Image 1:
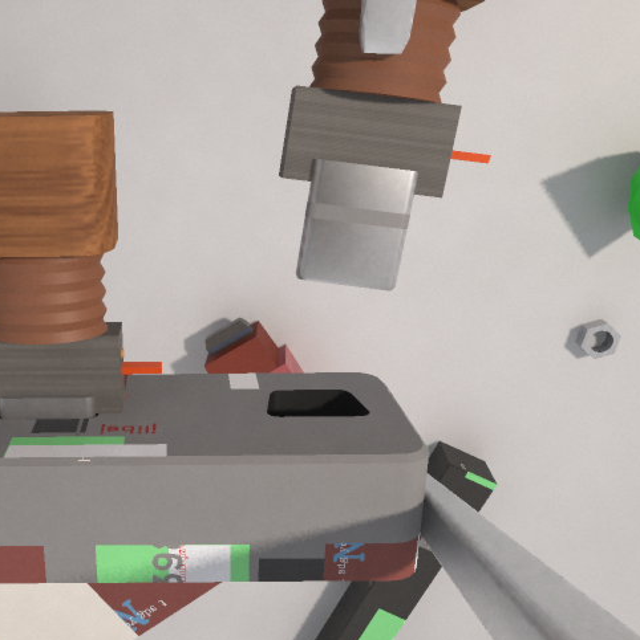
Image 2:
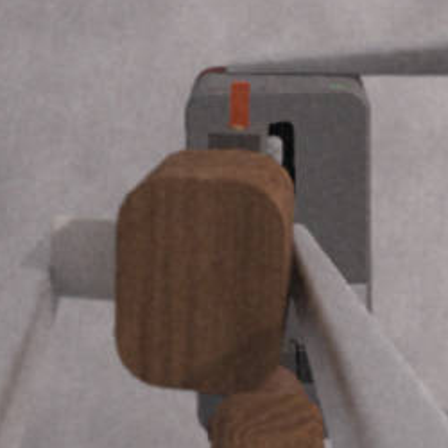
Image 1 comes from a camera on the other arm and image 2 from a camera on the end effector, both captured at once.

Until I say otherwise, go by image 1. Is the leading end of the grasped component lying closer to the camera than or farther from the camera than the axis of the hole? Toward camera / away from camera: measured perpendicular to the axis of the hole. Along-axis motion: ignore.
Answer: Farther

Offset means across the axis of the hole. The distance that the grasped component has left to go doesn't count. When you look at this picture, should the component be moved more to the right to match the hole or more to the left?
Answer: left

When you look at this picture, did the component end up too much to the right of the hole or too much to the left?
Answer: right

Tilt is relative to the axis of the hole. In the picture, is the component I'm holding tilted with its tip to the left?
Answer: Yes

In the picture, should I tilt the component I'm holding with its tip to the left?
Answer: No

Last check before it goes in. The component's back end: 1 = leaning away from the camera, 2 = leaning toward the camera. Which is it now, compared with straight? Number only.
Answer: 1

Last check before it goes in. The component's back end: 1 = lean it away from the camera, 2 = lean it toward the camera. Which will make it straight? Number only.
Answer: 2
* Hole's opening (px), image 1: (314, 402)
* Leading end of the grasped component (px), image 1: (340, 279)
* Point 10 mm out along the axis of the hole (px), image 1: (317, 338)
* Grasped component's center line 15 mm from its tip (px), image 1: (360, 172)
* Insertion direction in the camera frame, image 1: [0.01, 0.94, 0.34]
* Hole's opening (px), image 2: (264, 163)
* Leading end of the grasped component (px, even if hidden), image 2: (250, 180)
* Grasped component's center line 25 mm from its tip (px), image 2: (231, 218)
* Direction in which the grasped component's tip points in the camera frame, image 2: [0.16, -0.10, 0.98]
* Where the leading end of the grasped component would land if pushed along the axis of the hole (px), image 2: (253, 145)
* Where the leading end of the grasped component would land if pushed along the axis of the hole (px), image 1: (333, 397)

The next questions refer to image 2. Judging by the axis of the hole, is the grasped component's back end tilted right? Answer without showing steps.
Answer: No
